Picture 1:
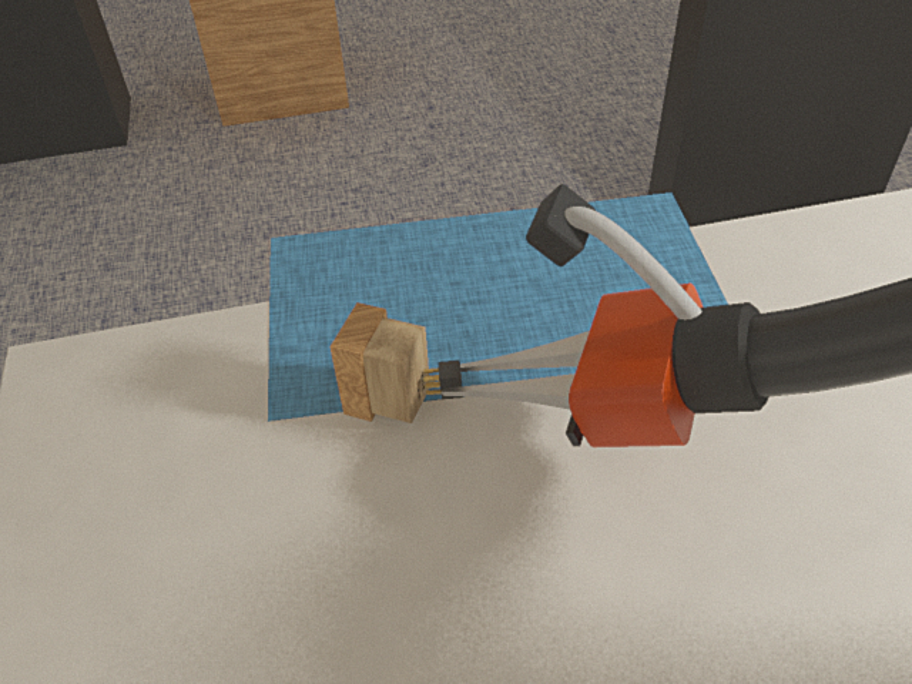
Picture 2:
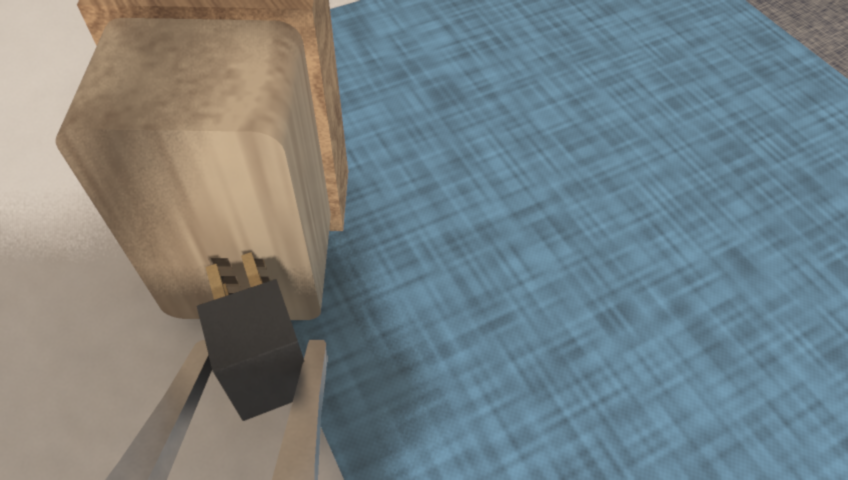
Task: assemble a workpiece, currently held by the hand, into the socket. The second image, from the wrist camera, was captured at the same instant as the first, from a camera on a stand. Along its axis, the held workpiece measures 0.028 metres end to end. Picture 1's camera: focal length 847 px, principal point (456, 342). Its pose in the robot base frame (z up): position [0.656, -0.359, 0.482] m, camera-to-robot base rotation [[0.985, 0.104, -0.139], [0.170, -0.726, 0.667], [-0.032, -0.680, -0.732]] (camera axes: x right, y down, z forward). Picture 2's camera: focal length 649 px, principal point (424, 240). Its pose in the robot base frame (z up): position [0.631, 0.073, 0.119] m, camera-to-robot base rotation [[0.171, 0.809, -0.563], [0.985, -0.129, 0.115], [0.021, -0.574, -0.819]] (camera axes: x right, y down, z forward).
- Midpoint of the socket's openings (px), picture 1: (421, 386)
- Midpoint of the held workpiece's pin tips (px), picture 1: (425, 382)
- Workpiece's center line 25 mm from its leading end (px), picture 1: (457, 379)
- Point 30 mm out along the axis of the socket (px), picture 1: (457, 395)
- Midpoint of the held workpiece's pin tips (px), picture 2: (238, 282)
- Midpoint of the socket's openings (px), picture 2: (244, 281)
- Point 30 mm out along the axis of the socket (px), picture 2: (222, 398)
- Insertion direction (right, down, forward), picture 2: [0.00, -0.82, 0.57]
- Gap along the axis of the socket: 4 mm
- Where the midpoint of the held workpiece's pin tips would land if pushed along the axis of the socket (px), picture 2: (240, 269)
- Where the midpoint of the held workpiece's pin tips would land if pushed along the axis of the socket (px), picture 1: (420, 381)
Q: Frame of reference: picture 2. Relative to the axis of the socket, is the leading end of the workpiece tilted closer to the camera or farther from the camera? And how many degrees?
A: Farther, 10°
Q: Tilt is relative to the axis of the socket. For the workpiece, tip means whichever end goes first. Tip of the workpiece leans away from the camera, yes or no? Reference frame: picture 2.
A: Yes
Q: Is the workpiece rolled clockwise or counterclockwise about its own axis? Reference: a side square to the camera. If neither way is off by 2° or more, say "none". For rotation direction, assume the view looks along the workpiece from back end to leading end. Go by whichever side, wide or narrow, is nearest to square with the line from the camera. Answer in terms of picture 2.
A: Counterclockwise
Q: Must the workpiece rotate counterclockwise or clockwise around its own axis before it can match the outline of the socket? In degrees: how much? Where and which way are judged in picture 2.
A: Clockwise, 1°
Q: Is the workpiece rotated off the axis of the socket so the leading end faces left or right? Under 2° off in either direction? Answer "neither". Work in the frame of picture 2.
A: Left
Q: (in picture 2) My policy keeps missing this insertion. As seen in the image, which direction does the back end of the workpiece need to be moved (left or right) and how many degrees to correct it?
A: Left, 21 degrees
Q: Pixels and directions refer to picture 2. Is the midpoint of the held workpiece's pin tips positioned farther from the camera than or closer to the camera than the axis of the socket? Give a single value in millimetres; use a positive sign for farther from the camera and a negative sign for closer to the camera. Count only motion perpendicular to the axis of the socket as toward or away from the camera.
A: -5
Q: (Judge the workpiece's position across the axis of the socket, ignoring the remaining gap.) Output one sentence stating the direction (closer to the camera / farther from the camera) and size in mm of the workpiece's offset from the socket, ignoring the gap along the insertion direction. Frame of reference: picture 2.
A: The workpiece is 5 mm closer to the camera.
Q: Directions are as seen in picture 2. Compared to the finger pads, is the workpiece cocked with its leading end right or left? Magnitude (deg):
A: Left, 23°
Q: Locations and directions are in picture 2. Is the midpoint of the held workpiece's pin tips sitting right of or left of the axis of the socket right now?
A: Left
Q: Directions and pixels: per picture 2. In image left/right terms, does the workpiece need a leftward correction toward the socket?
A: No
